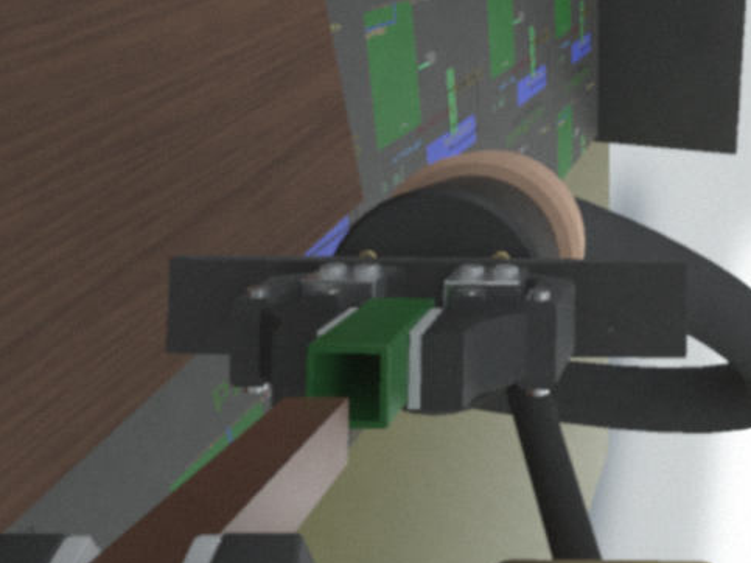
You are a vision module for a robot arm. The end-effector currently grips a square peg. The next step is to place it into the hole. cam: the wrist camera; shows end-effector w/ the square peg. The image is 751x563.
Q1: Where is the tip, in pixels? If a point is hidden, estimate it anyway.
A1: [317, 428]
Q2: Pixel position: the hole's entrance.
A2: [346, 387]
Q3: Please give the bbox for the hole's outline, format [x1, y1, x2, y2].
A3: [312, 352, 381, 421]
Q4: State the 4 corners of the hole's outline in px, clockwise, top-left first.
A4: [314, 352], [381, 353], [379, 421], [312, 420]
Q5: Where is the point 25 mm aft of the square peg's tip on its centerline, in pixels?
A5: [232, 517]
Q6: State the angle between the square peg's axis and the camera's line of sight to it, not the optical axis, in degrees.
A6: 31 deg
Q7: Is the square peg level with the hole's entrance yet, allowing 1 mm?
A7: no
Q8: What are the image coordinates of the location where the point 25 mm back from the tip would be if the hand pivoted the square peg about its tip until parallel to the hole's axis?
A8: [232, 517]
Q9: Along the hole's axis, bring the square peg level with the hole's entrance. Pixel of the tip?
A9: [335, 409]
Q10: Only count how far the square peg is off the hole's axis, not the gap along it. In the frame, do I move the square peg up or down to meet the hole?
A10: up
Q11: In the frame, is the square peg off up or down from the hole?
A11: down
